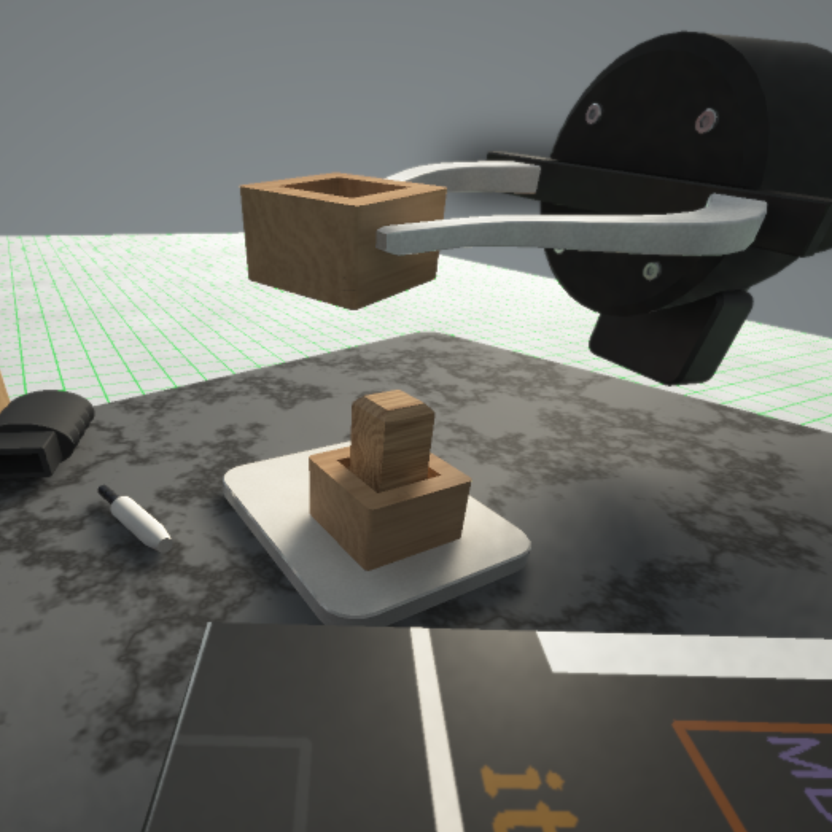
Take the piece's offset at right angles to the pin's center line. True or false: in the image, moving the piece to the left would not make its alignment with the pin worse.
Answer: False
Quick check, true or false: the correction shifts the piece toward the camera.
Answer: True
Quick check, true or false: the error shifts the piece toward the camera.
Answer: False
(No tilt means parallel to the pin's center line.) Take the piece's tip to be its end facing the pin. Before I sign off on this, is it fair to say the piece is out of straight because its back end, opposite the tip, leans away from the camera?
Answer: No
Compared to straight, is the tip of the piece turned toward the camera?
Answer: No
